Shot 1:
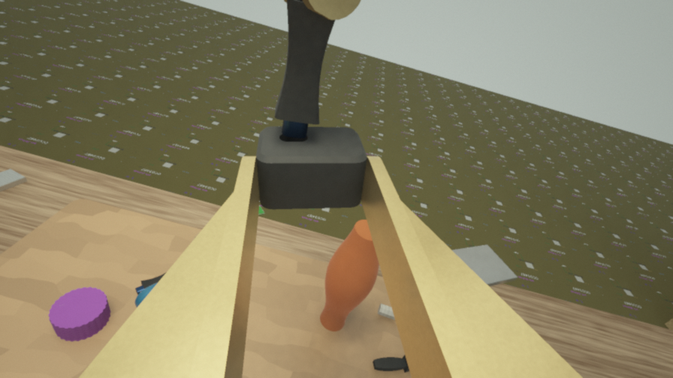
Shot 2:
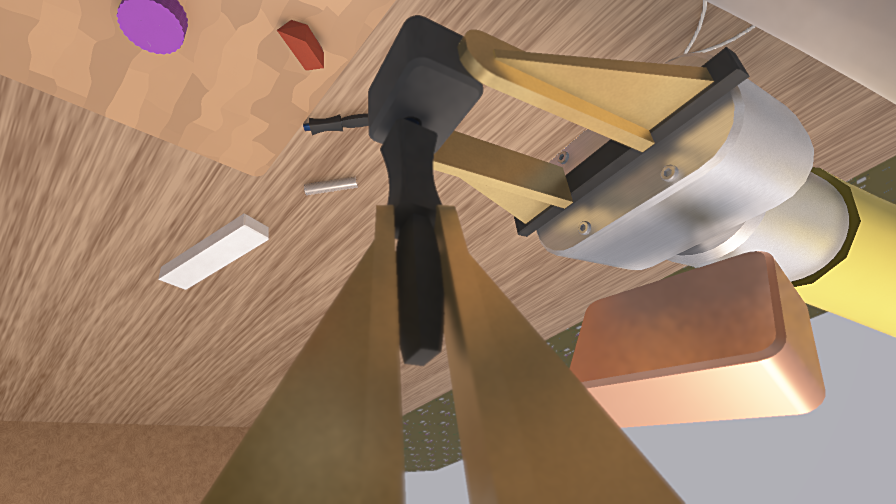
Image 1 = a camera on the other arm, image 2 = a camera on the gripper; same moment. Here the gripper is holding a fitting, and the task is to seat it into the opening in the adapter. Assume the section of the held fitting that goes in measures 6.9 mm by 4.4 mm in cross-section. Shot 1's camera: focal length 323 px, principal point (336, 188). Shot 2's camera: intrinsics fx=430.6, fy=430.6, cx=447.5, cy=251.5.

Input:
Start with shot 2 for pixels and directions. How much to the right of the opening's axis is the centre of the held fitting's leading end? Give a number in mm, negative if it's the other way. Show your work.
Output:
Leading end at (407, 128), opening at (409, 127)
Gap along the axis ≈ 0.6 mm
Pushed straight in, it lands at (407, 126)
Its miss has a component of 1.3 px to the left
Scale that way ≈ 3.93 px/mm
Offset = 1.3 / 3.93 = 0.3 mm
Answer: -0.3

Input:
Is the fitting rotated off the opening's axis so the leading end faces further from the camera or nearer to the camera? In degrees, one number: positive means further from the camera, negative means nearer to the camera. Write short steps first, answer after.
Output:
If it were straight, the fitting would be seen about 46° from end-on
It's seen about 37° from end-on
Its tail end leans 46 - 37 = 9° nearer to the camera, so its leading end points further from the camera
Answer: 9

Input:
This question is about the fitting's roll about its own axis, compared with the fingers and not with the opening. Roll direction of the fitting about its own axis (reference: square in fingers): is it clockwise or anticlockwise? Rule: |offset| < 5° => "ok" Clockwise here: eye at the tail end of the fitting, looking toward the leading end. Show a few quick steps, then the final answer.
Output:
Across its leading end, its midline runs from (399, 125) to (415, 131)
Square in the fingers, that would run from (399, 128) to (416, 128)
So it's rolled about 24° clockwise
Answer: clockwise
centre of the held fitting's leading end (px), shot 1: (294, 134)
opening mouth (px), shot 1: (293, 137)
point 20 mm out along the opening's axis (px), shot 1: (293, 62)
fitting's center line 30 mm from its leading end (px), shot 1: (310, 14)
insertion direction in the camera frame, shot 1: [-0.07, 0.81, 0.58]
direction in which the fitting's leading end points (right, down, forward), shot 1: [-0.19, 0.85, 0.49]
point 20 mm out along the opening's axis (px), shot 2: (413, 191)
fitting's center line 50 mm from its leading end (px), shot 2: (418, 297)
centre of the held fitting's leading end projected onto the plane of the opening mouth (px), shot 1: (294, 136)

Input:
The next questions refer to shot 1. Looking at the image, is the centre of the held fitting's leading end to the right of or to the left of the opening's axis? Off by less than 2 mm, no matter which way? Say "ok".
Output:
ok
